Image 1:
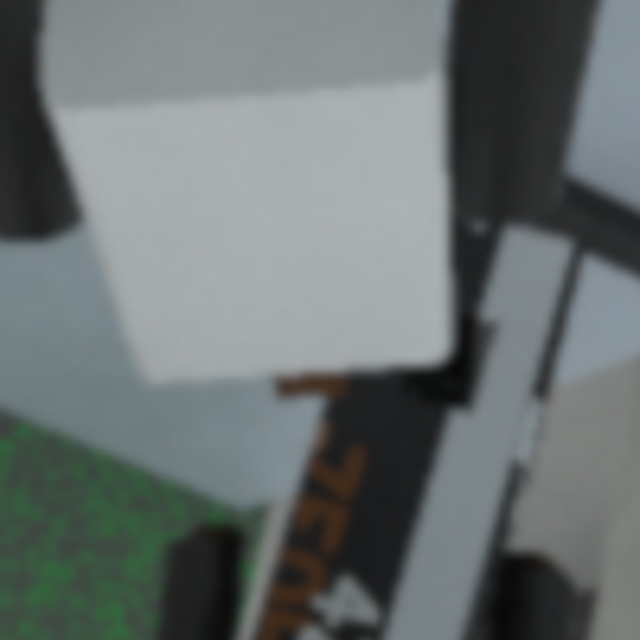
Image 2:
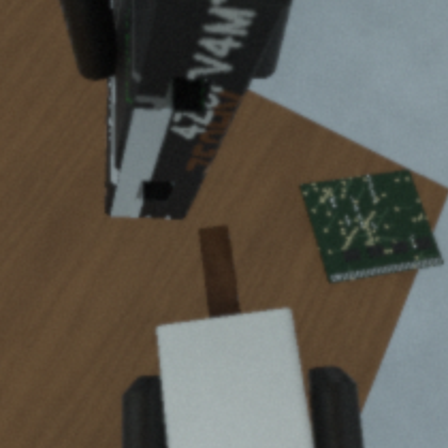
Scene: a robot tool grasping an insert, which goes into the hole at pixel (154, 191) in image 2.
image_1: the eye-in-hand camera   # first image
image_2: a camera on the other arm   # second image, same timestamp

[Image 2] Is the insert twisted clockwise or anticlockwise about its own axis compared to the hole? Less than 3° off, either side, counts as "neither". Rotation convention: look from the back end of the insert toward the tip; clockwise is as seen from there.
Anticlockwise
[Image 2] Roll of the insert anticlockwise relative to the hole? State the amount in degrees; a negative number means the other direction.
18
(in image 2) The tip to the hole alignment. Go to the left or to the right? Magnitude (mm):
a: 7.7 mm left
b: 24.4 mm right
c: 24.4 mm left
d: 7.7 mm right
a
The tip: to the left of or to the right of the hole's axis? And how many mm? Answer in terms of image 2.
Right, 7.7 mm
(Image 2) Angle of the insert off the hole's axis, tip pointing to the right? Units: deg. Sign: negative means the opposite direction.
-5
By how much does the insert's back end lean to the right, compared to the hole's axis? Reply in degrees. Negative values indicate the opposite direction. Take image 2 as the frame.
5
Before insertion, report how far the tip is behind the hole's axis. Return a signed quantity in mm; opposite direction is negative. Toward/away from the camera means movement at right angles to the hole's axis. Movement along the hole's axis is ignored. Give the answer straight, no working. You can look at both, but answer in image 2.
-5.0
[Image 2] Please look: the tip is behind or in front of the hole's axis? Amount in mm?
In front, 5.0 mm
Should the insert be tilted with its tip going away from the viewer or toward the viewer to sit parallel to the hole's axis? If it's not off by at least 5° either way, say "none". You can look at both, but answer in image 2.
none
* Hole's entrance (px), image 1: (447, 355)
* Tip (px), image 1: (309, 354)
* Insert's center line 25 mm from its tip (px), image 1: (261, 67)
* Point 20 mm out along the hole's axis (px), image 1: (473, 162)
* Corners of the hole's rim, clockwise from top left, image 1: (424, 300), (497, 319), (470, 410), (397, 391)
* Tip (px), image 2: (214, 233)
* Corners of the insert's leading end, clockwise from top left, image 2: (198, 228), (227, 224), (230, 239), (202, 243)
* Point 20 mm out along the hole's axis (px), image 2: (156, 335)
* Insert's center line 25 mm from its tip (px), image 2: (241, 437)
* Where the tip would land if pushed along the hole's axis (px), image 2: (212, 173)
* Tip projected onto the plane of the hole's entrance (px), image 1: (309, 423)
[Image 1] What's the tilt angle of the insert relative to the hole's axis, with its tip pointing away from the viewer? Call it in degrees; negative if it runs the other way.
-1
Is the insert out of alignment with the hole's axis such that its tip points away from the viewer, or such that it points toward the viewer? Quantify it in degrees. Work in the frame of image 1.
Toward, 1°
